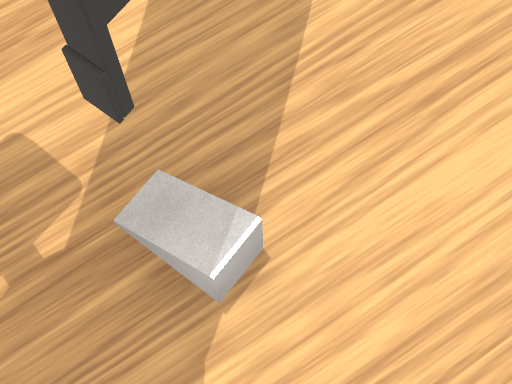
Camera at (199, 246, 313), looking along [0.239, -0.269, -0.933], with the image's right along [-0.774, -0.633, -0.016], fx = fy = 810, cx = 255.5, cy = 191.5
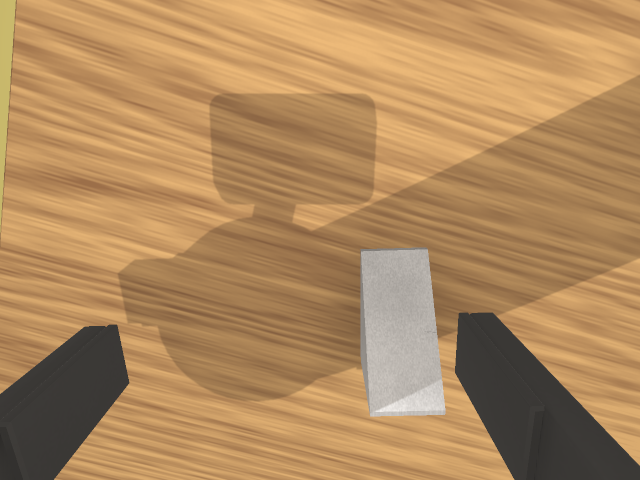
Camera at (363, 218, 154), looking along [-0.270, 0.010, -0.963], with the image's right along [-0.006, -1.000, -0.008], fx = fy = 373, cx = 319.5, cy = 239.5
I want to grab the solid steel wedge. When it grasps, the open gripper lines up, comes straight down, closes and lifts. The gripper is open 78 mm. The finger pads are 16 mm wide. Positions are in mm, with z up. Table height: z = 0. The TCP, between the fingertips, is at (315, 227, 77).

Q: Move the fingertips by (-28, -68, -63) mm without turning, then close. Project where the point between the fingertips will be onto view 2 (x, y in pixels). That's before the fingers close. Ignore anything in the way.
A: (467, 324)

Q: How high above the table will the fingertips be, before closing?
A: 13 mm

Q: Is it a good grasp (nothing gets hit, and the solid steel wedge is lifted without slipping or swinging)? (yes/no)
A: no
